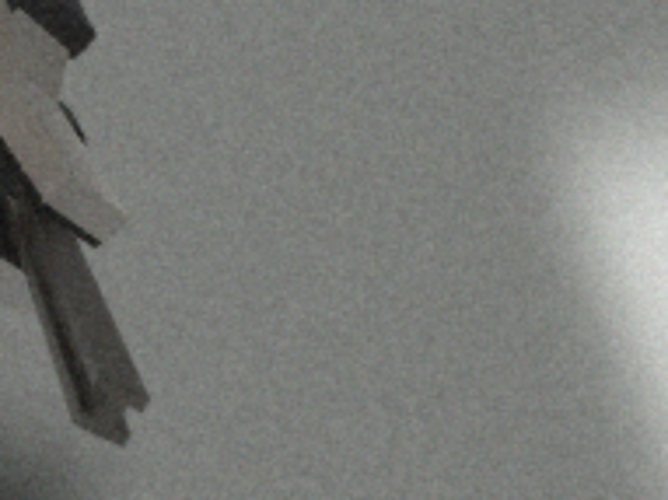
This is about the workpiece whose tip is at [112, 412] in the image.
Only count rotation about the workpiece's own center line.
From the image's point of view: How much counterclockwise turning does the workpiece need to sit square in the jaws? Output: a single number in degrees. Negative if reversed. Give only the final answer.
-17
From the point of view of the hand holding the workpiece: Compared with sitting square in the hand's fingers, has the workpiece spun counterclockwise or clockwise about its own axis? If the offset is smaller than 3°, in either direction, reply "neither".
Clockwise
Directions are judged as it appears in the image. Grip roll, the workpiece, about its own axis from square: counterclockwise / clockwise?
Counterclockwise
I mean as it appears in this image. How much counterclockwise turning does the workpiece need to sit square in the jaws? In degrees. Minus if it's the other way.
-17
